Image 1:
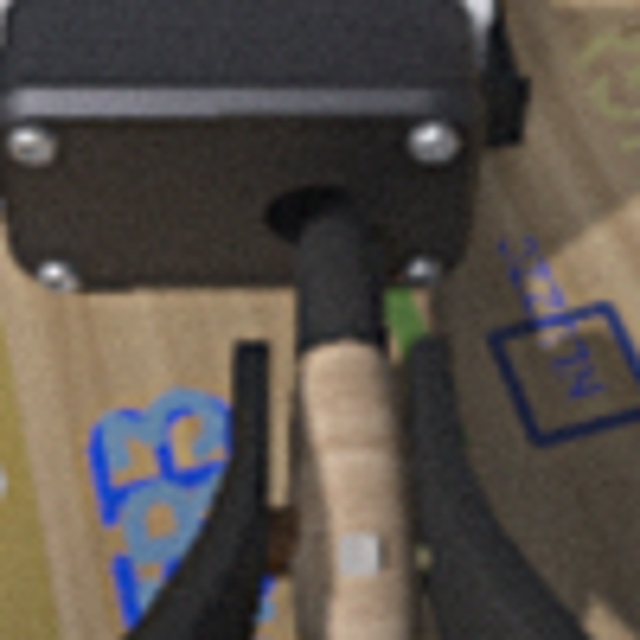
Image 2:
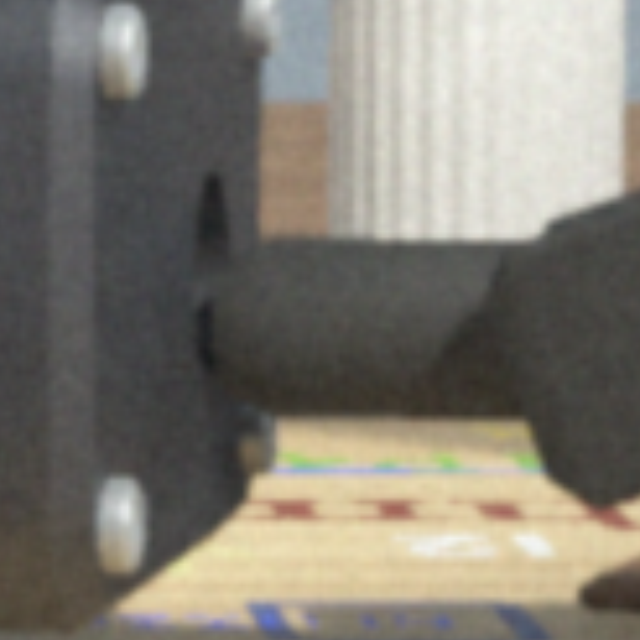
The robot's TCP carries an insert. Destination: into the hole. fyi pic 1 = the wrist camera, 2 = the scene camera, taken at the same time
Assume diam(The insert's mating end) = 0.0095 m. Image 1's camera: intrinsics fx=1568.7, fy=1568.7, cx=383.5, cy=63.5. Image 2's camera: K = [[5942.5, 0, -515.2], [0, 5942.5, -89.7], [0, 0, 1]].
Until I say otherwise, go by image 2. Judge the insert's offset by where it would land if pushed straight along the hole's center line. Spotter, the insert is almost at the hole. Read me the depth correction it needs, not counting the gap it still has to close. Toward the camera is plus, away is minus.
+2.6 mm

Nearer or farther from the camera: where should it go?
nearer

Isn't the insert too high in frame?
No

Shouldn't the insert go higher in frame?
Yes
